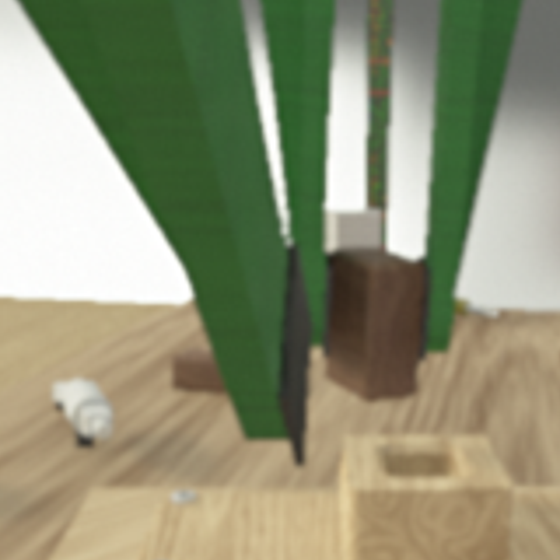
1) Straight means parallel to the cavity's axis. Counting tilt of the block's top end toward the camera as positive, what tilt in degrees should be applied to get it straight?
-4°
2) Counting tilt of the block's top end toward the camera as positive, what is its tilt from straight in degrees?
4°
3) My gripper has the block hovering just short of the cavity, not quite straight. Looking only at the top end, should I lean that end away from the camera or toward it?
Away from the camera.
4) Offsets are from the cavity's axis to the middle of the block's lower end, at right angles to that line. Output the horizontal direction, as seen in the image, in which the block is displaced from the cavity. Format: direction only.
left
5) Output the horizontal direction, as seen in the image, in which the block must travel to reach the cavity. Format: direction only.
right
